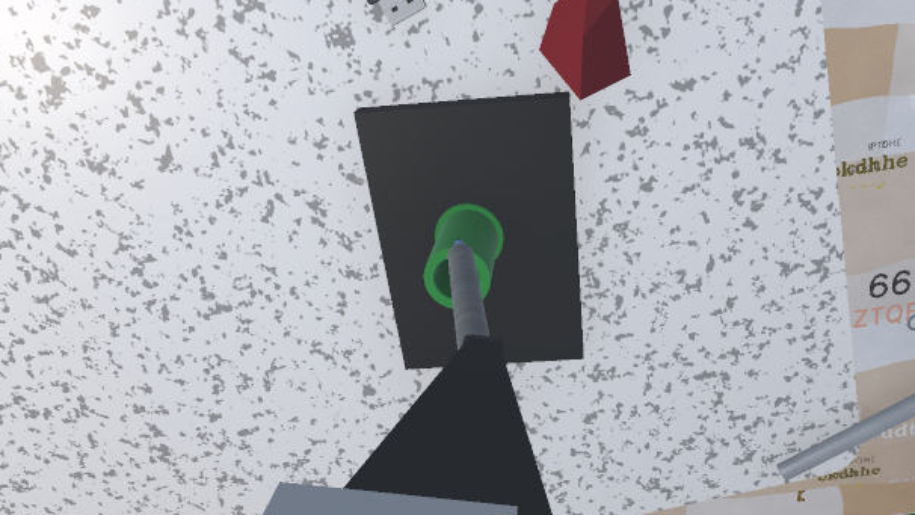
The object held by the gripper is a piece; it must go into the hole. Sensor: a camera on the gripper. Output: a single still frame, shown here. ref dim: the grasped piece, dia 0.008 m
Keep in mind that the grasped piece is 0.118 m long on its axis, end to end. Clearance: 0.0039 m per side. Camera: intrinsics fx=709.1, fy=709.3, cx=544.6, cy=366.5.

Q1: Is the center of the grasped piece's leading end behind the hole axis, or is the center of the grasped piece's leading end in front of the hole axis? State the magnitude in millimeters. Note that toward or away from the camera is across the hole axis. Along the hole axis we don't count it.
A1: in front, 17 mm
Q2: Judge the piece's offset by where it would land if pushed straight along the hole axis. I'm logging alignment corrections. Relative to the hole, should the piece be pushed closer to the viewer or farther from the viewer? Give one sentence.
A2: It should be pushed farther from the viewer.
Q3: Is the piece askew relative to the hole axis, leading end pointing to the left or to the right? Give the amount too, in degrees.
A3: left, 9 degrees
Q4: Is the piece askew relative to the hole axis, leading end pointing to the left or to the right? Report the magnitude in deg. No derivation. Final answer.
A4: left, 9 degrees
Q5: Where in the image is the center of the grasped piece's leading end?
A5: [458, 239]
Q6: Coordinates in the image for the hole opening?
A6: [457, 279]
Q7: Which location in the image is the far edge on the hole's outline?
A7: [450, 298]
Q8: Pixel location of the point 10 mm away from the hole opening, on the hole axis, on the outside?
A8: [453, 291]
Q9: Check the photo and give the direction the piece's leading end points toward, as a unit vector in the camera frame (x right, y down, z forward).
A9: [-0.16, -0.51, 0.85]
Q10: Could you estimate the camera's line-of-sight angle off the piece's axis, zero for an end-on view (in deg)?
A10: 20 degrees
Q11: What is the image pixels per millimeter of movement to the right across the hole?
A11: 2.9
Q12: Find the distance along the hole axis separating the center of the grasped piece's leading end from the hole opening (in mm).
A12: 8 mm
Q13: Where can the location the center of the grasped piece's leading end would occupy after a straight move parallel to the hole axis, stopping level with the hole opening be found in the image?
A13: [461, 231]
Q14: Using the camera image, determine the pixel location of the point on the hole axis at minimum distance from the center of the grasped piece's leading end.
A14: [454, 288]
